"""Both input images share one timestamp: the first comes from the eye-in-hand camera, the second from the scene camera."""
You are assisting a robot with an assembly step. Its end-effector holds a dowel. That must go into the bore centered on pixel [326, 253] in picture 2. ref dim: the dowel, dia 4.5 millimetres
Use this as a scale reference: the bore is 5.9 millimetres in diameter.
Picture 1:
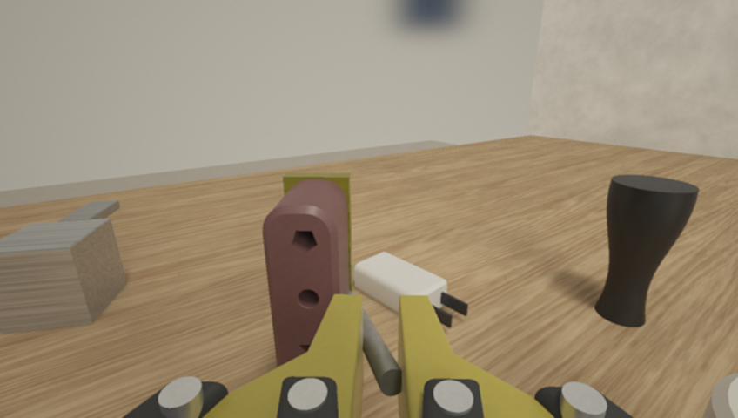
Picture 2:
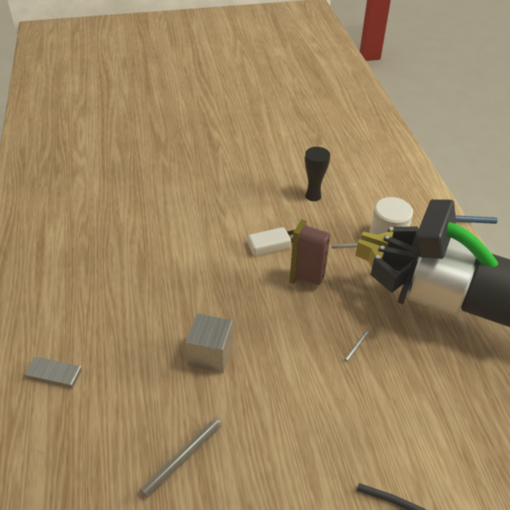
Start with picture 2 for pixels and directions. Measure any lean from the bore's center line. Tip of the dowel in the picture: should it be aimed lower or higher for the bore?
higher

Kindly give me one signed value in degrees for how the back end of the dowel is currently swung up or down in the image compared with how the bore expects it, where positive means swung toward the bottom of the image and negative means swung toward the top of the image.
-21°

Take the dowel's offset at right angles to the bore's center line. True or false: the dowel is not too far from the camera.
False

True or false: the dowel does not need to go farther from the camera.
True

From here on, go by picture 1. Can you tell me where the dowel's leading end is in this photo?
[348, 298]

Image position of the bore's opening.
[308, 298]

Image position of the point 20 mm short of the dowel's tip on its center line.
[363, 326]

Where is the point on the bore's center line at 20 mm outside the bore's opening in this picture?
[291, 348]

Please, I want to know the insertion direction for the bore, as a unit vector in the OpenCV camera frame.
[0.02, -0.32, 0.95]

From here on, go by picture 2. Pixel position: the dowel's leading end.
[331, 246]

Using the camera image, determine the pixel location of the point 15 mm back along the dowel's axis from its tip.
[345, 245]

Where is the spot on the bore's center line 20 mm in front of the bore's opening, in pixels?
[343, 259]

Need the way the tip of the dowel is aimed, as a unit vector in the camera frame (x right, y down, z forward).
[-0.95, 0.05, 0.31]

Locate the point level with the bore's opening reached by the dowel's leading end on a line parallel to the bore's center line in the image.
[330, 246]

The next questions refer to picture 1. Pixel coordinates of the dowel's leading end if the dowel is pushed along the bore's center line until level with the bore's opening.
[349, 295]

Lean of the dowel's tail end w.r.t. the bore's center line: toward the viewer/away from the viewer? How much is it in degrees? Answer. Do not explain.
19 degrees toward

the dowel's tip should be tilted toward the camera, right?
yes
